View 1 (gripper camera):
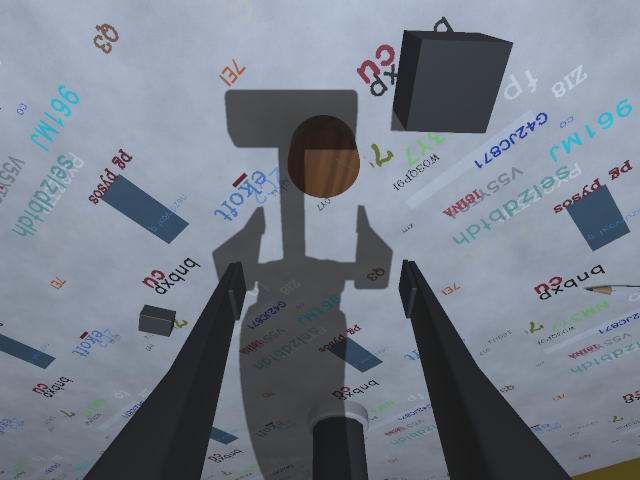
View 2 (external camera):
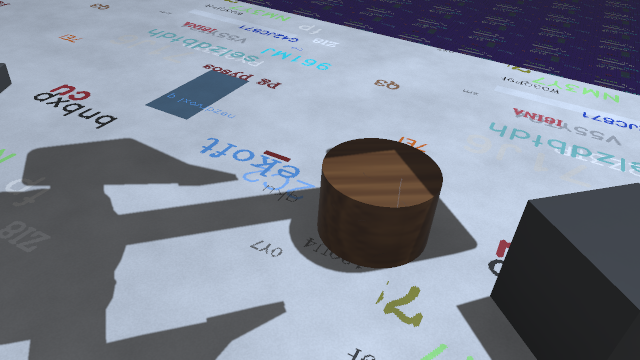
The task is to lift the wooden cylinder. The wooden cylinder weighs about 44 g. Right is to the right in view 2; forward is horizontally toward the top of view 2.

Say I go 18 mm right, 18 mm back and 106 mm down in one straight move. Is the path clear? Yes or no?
Yes
